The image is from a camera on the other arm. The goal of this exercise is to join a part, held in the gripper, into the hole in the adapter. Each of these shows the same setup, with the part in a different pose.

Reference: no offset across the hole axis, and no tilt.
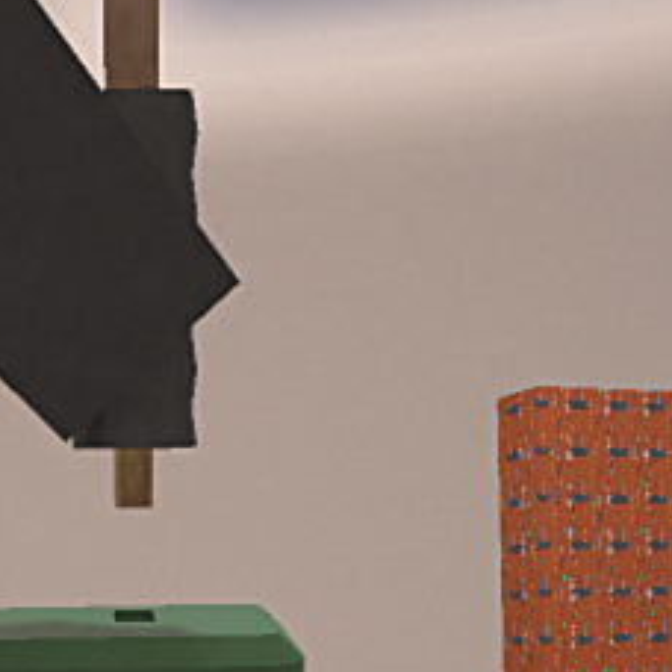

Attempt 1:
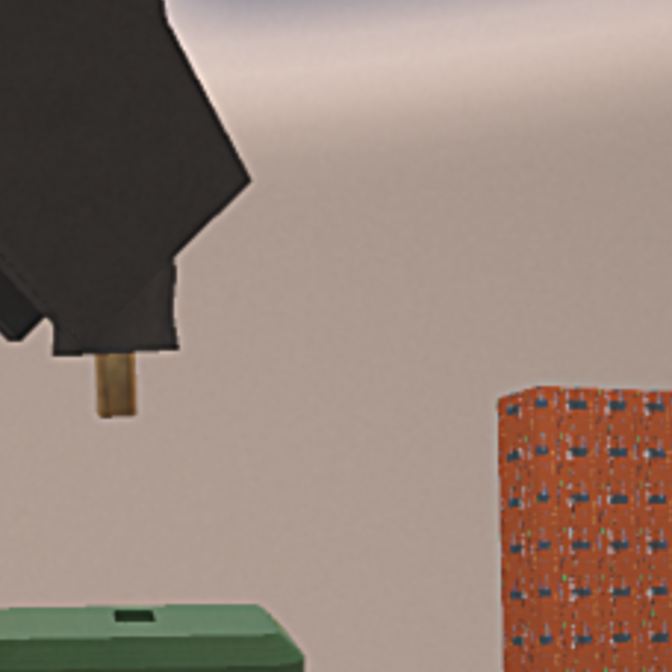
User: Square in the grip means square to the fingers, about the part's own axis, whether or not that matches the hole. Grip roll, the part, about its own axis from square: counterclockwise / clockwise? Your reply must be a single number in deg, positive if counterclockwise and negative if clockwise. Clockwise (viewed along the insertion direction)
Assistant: -17
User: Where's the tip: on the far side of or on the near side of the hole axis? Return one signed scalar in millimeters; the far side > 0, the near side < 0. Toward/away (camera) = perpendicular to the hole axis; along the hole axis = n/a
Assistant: 0
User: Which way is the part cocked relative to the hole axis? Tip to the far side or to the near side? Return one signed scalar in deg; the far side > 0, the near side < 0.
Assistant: 0
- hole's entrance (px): [134, 615]

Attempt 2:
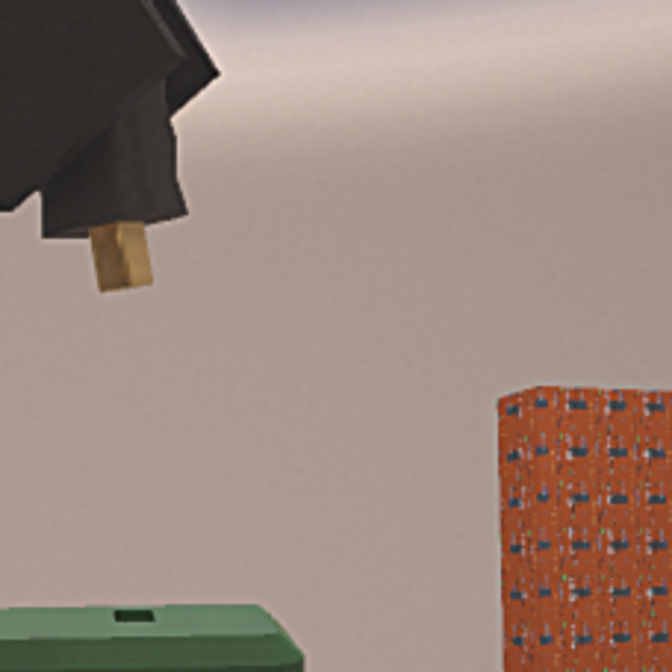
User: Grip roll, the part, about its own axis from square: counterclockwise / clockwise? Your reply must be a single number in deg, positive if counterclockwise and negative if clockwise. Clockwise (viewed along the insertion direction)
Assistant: -10
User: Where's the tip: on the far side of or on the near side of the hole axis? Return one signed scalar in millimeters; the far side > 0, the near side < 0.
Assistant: 3
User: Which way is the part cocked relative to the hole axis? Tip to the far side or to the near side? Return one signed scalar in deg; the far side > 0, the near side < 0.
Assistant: -1
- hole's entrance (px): [134, 615]

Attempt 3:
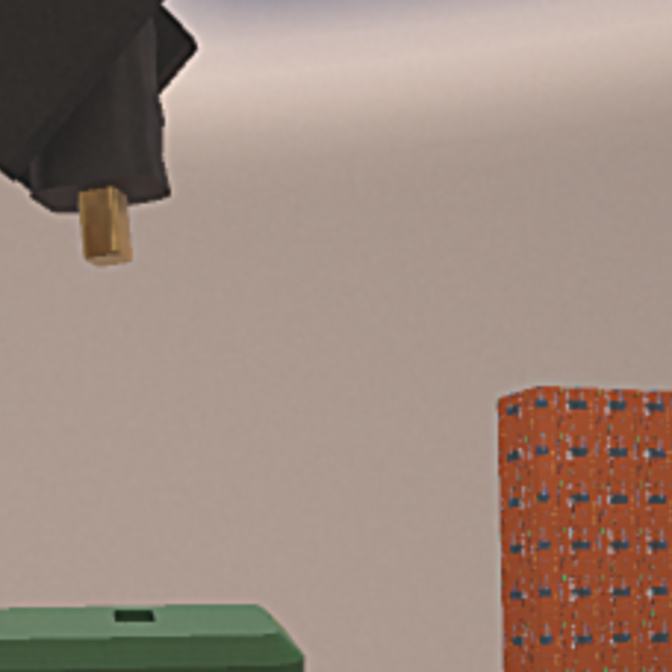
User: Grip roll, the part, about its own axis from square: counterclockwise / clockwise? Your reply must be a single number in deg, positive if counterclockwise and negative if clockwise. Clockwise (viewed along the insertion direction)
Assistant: -1
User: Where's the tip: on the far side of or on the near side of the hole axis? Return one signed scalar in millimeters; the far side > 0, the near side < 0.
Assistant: -1
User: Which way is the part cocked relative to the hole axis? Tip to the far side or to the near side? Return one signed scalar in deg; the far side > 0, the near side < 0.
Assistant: -6
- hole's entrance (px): [134, 615]

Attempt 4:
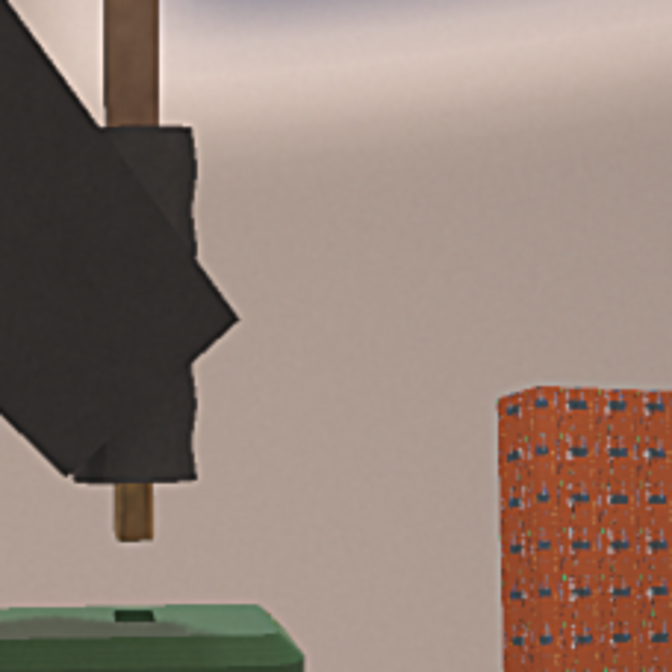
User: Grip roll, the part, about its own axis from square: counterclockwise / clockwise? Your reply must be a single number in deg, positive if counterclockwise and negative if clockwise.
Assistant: 0
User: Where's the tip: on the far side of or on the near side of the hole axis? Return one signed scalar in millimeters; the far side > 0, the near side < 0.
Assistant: 0
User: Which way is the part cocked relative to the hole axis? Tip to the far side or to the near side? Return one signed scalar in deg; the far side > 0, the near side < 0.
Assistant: 0
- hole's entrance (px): [134, 615]

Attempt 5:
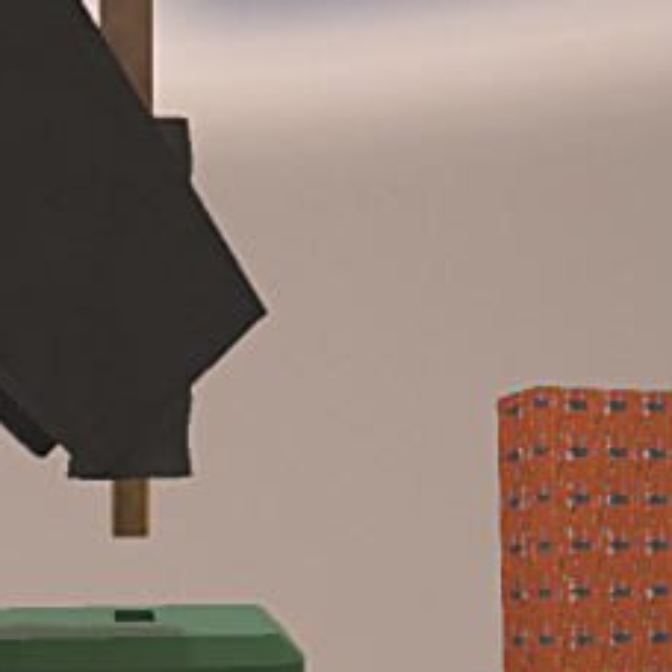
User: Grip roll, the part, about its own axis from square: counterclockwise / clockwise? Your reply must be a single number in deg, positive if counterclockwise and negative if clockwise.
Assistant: -20
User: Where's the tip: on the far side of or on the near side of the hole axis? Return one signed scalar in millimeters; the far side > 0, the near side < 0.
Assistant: -2
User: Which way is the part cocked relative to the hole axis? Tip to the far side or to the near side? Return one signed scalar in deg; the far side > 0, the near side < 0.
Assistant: 0
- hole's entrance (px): [134, 615]

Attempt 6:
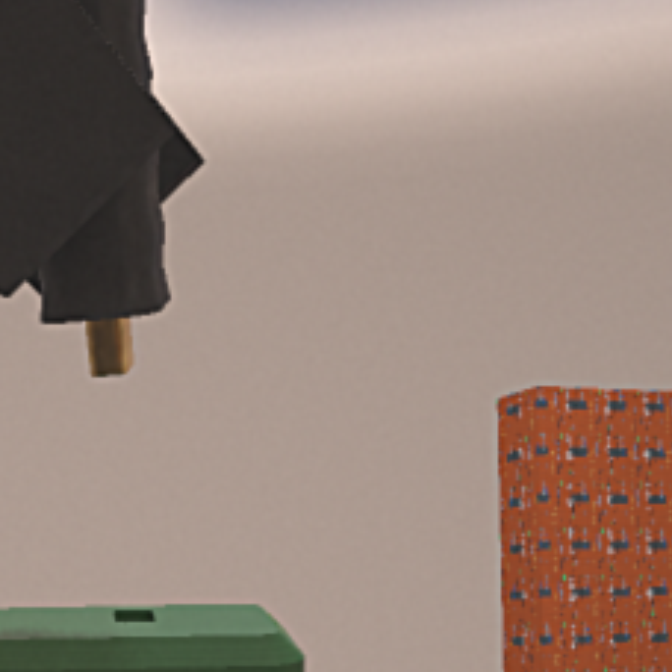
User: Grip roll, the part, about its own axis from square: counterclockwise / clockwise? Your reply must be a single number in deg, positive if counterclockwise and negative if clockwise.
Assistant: 1
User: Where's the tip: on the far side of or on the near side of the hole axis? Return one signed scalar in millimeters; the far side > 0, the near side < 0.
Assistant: 4
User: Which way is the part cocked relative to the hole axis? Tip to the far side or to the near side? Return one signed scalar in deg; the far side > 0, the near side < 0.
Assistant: 8
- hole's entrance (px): [134, 615]

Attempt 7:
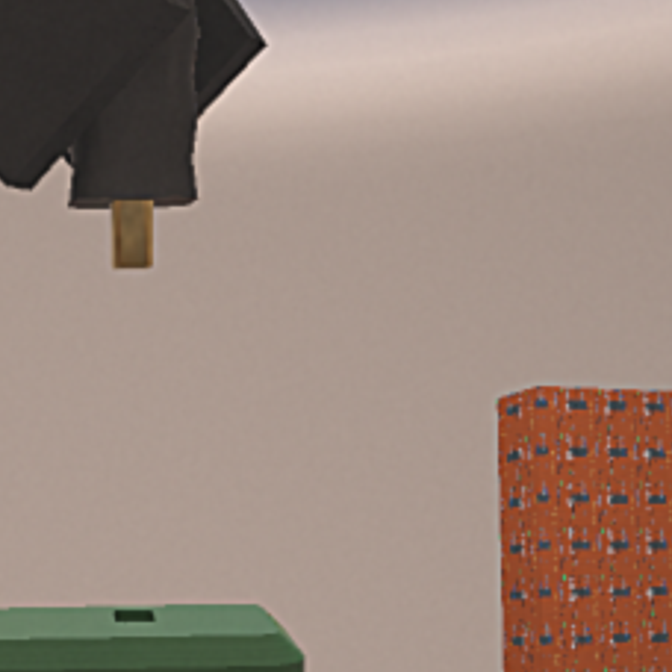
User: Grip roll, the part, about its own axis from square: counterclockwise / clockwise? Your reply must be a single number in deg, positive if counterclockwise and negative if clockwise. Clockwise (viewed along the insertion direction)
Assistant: 27
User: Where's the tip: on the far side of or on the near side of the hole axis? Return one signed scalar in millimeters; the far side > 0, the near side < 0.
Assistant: 0
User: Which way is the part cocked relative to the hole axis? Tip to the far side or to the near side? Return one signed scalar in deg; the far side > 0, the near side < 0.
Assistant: 0
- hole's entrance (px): [134, 615]
